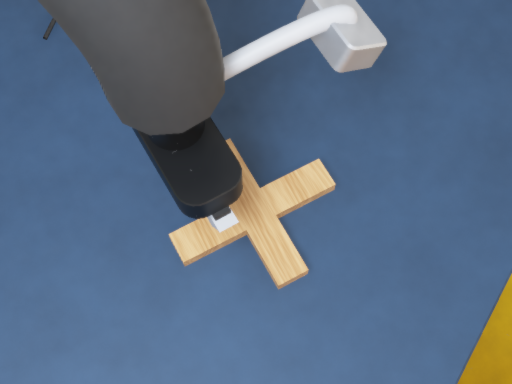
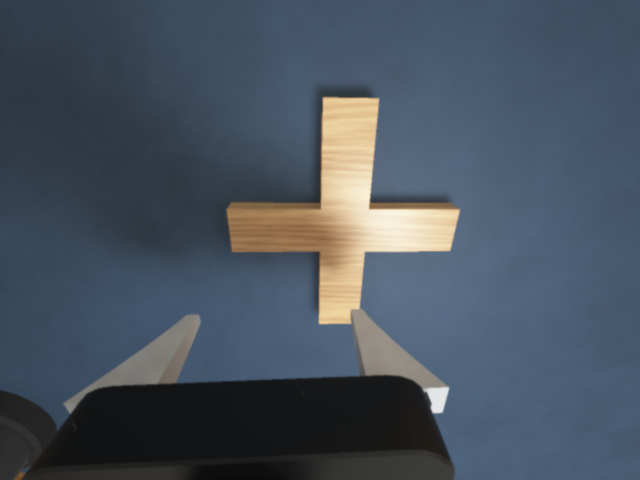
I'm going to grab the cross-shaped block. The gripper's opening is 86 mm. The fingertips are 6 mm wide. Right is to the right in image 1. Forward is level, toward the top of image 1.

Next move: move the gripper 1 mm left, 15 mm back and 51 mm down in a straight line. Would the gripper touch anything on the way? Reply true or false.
true
